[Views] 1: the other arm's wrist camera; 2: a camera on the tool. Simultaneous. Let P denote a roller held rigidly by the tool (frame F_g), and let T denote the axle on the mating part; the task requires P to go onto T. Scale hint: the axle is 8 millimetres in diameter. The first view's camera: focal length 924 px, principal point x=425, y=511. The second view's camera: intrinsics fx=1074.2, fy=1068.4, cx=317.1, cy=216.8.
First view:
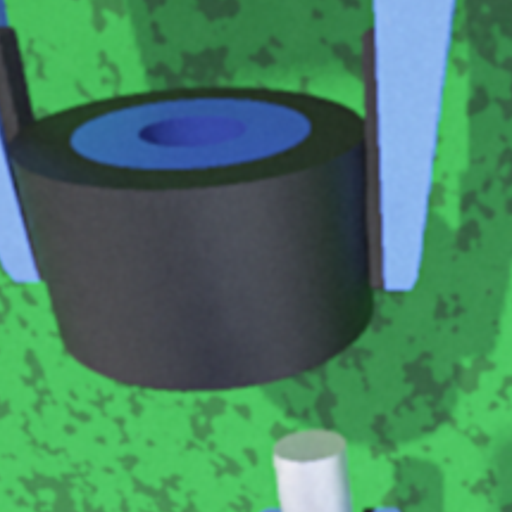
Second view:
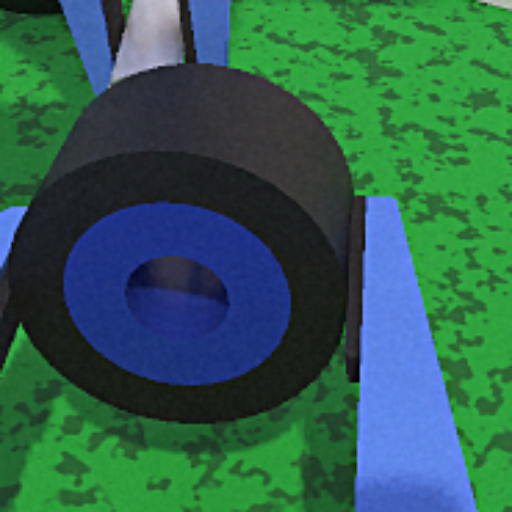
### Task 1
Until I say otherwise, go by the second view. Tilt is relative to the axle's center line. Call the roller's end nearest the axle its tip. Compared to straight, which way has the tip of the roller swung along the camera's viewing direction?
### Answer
Away from the camera

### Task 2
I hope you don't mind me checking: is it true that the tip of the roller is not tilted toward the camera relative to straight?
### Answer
Yes
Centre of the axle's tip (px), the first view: x=309, y=446
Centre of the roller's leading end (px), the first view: x=221, y=317
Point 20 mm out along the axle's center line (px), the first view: x=287, y=265
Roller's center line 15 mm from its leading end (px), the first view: x=199, y=176
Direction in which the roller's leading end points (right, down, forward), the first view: [0.00, 0.78, 0.62]
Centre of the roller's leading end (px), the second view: x=207, y=194
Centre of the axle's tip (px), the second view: x=139, y=102
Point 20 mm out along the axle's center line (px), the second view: x=114, y=209
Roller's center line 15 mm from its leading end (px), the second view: x=184, y=273
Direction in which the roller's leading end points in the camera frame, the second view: [0.07, -0.54, 0.84]
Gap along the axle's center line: 13.5 mm
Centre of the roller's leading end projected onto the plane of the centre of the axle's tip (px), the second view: x=216, y=125
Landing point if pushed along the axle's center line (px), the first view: x=240, y=431
